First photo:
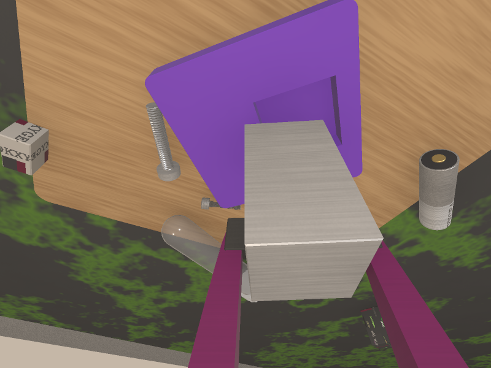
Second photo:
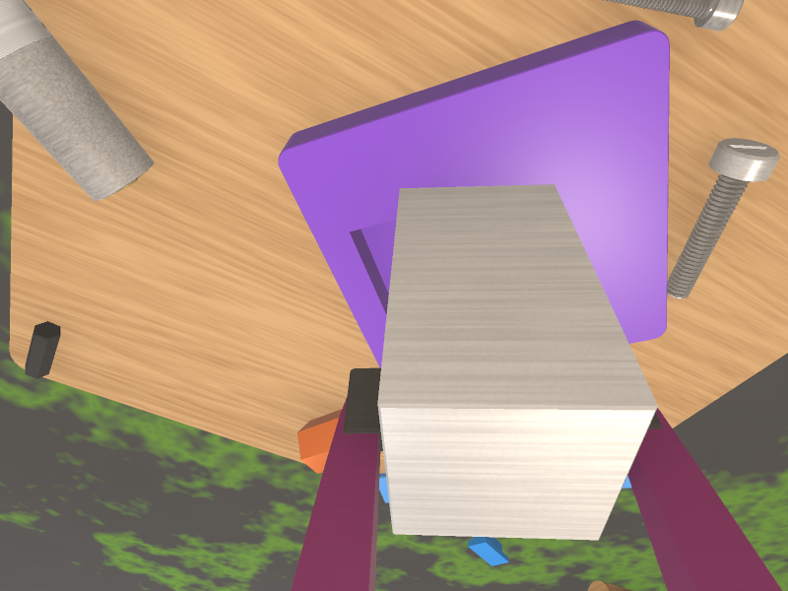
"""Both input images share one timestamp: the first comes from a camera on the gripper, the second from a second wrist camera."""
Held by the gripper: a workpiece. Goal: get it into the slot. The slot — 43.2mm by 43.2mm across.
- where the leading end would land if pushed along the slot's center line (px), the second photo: x=470, y=235
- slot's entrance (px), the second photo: x=434, y=270

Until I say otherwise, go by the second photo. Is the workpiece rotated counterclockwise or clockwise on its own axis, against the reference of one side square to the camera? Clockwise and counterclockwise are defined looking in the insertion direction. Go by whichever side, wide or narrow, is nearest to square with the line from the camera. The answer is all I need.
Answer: clockwise
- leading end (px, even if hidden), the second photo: x=472, y=250
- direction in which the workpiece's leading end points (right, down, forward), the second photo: [0.05, -0.62, 0.78]
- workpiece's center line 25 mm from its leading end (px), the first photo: x=287, y=182
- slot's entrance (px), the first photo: x=300, y=125
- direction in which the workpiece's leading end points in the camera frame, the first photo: [-0.01, -0.67, 0.74]
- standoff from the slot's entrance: 8.5 mm

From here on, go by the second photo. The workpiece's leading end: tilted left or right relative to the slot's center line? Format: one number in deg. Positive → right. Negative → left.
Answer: 0
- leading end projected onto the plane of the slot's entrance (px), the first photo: x=280, y=145
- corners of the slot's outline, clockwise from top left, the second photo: x=349, y=232, x=486, y=195, x=512, y=305, x=393, y=330
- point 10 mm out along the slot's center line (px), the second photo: x=435, y=288
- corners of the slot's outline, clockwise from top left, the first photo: x=252, y=102, x=335, y=75, x=342, y=144, x=273, y=163

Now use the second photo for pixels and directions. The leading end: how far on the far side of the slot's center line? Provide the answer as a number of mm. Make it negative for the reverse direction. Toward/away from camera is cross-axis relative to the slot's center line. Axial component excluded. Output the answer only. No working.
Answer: -12.3

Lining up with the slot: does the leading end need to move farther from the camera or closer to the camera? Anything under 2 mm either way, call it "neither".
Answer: farther
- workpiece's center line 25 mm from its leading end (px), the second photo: x=479, y=303

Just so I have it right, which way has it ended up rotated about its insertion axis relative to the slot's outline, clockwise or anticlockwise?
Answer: Clockwise
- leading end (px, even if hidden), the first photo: x=282, y=153
